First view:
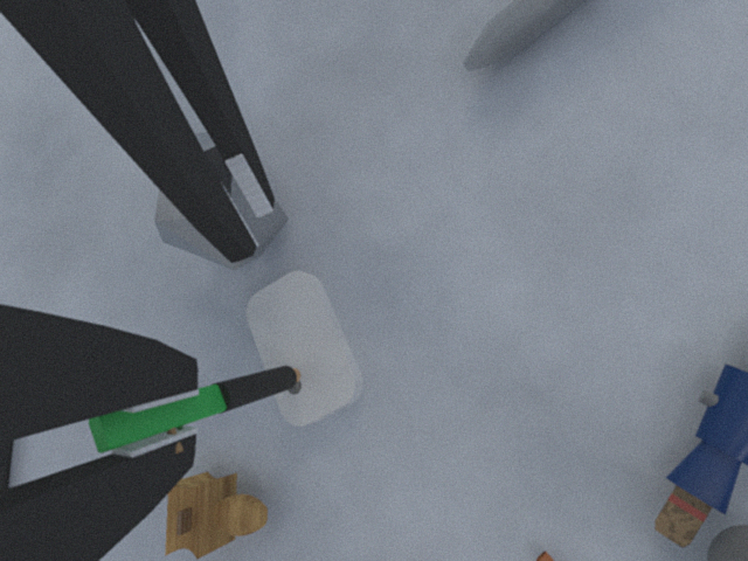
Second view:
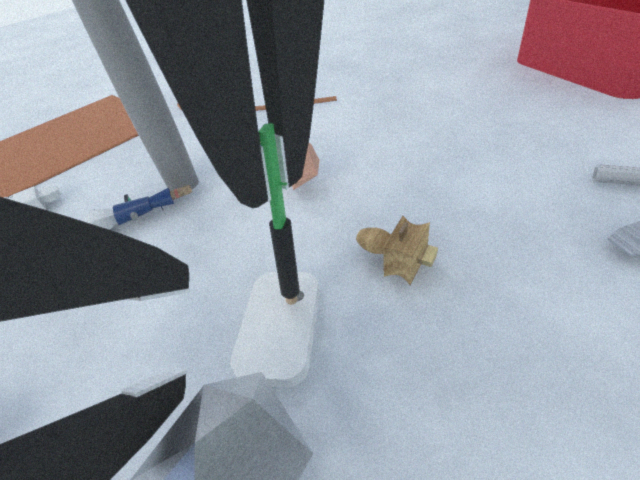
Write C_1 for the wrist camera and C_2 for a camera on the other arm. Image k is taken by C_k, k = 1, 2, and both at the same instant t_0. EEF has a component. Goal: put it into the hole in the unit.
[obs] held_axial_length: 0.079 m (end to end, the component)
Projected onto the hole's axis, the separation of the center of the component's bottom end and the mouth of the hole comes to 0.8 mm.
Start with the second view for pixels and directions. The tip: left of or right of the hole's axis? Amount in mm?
left, 3.2 mm
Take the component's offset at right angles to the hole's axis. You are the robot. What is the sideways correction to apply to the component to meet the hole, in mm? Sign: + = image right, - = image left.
+3.2 mm
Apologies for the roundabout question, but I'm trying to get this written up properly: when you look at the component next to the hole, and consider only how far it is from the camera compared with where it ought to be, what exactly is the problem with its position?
It's too close to the camera
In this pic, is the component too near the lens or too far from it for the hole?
Too near
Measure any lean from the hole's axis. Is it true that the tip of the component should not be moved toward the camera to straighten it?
Yes
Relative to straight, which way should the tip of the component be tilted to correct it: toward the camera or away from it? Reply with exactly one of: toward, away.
away
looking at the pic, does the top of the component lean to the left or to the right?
right
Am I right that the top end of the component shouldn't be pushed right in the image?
Yes
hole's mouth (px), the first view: (294, 386)
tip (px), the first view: (294, 375)
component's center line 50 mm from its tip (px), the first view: (198, 404)
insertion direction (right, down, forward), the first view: [0.35, 0.17, 0.92]
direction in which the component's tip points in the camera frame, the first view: [0.34, 0.03, 0.94]
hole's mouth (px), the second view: (297, 295)
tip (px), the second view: (291, 300)
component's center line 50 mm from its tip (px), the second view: (277, 205)
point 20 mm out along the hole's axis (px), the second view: (289, 266)
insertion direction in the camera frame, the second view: [0.13, 0.72, 0.68]
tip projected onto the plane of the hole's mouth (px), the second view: (291, 301)
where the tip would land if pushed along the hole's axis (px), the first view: (295, 375)
